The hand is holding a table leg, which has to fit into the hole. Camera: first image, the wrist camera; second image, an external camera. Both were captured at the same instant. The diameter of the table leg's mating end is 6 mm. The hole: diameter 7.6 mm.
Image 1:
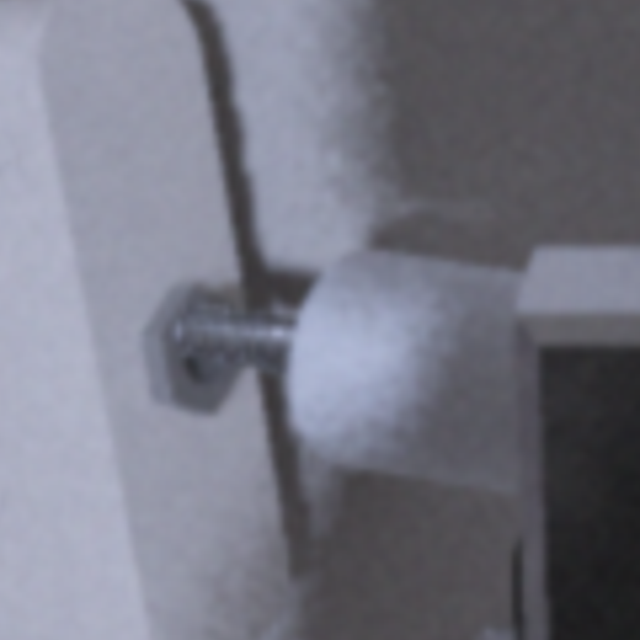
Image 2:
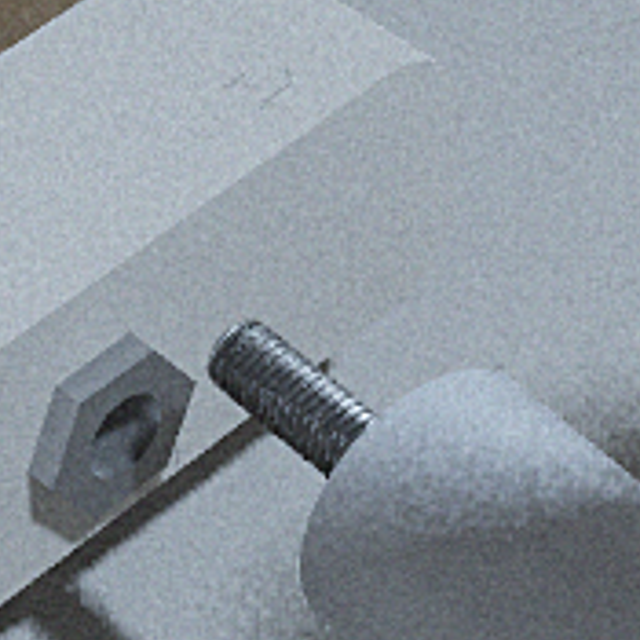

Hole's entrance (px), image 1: [204, 351]
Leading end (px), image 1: [192, 330]
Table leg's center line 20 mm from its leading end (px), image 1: [349, 355]
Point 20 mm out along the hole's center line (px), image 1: [354, 354]
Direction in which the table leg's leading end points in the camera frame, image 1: [-0.90, -0.14, 0.41]
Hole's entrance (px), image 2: [125, 435]
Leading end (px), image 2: [236, 352]
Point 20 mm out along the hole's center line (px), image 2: [308, 570]
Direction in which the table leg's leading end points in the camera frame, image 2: [-0.64, -0.55, 0.54]
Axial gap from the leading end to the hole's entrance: 7.6 mm
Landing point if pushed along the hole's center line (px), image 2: [166, 302]
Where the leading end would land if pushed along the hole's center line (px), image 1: [134, 329]
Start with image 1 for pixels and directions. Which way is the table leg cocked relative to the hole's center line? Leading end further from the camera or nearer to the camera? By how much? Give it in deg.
Further, 1°
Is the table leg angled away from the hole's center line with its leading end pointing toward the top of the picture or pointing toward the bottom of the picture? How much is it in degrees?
Up, 7°
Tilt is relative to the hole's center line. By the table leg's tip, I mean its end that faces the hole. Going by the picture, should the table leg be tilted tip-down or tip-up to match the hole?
tip-down
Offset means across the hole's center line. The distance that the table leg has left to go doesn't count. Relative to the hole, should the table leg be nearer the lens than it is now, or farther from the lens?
Farther
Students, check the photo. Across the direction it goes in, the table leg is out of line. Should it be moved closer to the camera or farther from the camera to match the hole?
Farther
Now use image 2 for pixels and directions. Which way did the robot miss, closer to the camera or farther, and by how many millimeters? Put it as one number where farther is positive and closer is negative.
-6.2 mm
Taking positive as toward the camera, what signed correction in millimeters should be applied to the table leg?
-6.2 mm
